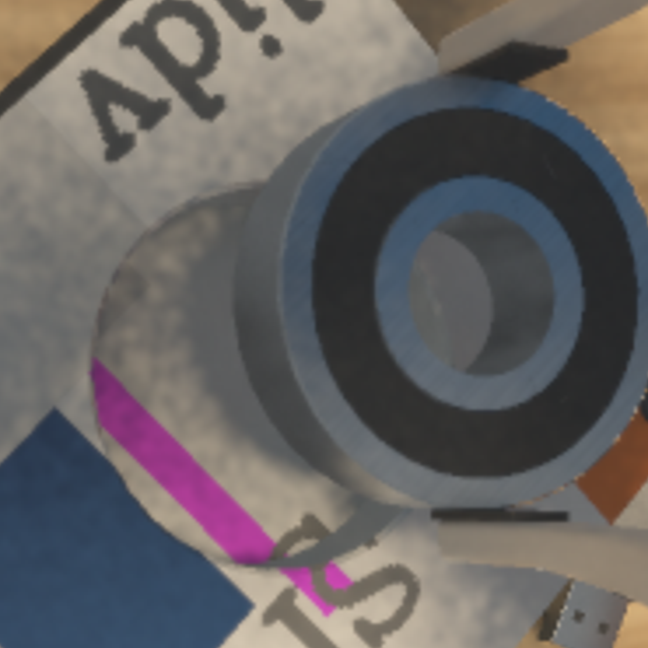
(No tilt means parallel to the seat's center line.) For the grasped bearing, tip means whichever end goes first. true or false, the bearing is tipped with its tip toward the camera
false
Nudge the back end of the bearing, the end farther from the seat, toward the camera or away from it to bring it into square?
Away from it
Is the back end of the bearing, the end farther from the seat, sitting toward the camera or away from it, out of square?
Toward the camera
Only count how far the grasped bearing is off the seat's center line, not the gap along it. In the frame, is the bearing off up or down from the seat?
up
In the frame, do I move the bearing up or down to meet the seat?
down
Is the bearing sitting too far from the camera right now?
Yes
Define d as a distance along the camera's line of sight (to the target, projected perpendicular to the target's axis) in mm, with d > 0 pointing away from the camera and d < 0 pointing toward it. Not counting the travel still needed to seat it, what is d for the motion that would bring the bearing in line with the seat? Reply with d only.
-9.3
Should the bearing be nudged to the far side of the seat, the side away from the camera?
No
